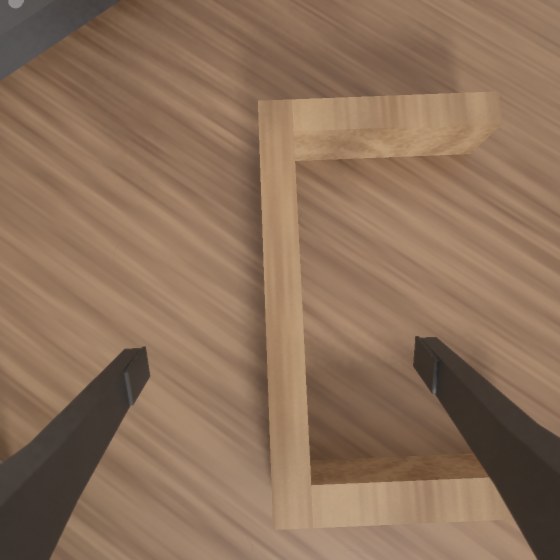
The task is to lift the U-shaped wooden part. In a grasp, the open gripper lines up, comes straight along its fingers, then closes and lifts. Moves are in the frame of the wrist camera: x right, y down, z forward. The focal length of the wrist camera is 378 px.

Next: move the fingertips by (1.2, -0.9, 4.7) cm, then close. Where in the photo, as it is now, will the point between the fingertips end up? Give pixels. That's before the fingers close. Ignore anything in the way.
(307, 315)

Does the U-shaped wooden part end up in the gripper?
Yes.

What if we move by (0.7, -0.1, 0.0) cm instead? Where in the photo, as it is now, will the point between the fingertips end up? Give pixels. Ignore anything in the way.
(302, 353)

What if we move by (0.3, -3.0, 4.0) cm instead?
(288, 268)

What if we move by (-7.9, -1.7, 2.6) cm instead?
(80, 300)

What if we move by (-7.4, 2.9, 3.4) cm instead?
(101, 409)

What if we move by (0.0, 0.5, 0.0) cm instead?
(281, 370)
